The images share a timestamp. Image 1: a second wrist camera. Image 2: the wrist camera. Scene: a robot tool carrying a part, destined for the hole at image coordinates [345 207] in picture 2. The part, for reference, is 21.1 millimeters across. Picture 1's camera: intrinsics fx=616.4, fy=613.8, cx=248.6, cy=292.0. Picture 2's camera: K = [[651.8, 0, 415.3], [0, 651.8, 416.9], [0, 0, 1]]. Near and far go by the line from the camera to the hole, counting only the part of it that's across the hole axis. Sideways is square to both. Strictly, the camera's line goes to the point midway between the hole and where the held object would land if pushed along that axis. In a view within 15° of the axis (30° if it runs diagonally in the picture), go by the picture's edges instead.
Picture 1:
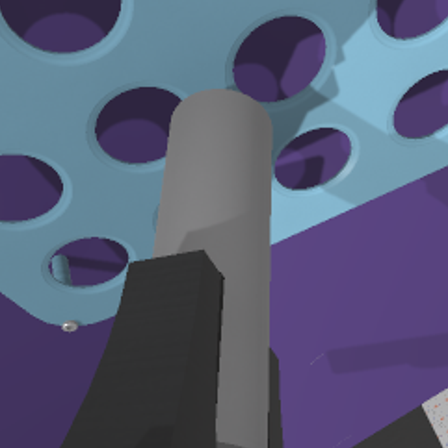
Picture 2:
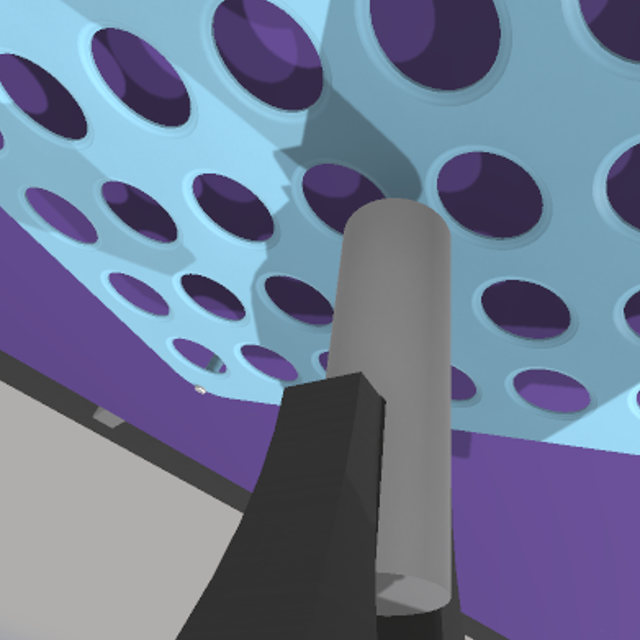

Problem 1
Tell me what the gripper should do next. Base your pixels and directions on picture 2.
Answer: Swing the part's rear end 15° to the left and 11° away from the viewer, pivoting on its tip. Shift the part 12.5 mm to the left and 11.8 mm away from the viewer. Then guide it straight in.
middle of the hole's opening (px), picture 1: [281, 64]
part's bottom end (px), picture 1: [221, 129]
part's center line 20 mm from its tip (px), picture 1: [216, 203]
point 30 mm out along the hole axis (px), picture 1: [331, 157]
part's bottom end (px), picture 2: [397, 241]
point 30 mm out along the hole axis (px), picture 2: [285, 314]
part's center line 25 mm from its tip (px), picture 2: [391, 342]
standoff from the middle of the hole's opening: 10.3 mm
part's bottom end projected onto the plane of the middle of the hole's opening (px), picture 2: [415, 205]
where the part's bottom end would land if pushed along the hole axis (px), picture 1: [209, 99]
